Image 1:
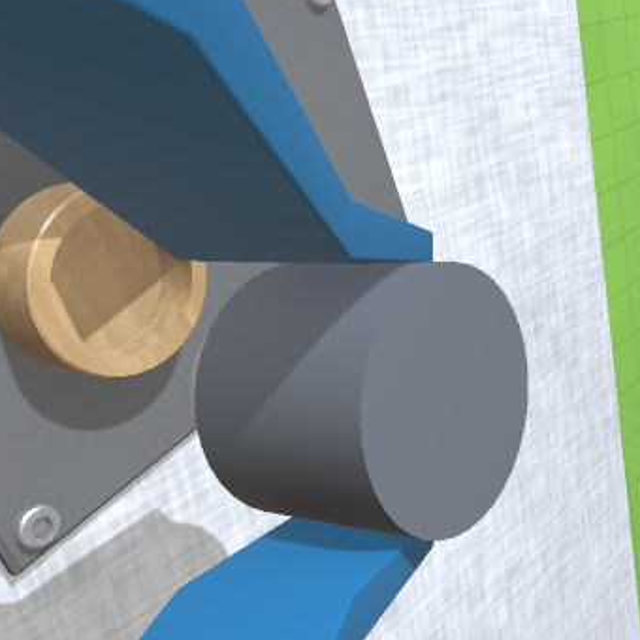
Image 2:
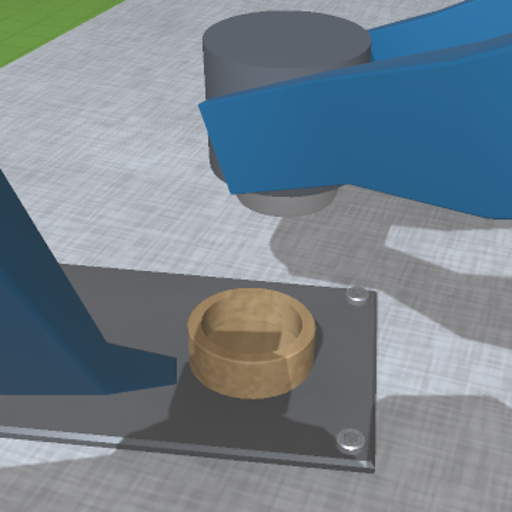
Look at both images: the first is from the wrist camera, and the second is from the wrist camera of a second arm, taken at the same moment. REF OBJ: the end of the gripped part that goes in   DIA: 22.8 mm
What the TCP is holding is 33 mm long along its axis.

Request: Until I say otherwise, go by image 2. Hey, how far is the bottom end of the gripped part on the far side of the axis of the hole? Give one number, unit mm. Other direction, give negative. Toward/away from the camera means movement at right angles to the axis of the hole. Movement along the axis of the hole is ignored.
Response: 10.9
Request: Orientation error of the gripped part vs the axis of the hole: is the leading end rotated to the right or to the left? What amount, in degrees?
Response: right, 2 degrees
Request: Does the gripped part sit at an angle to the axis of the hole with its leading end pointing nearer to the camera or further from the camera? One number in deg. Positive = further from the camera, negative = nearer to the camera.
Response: 2
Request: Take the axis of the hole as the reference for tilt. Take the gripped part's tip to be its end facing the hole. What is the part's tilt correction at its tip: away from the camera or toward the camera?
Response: The tip needs 2° toward the camera.
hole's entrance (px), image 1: (126, 280)
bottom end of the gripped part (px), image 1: (256, 383)
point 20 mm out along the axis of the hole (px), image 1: (215, 287)
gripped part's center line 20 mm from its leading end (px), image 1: (369, 392)
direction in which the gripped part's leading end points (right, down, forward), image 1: [-0.87, 0.00, 0.50]
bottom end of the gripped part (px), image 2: (285, 191)
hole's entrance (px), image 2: (251, 322)
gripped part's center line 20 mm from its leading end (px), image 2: (286, 103)
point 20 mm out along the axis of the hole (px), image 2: (253, 247)
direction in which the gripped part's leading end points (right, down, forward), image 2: [-0.01, 0.76, 0.65]
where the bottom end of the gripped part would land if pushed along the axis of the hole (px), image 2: (281, 296)
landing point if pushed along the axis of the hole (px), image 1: (128, 364)
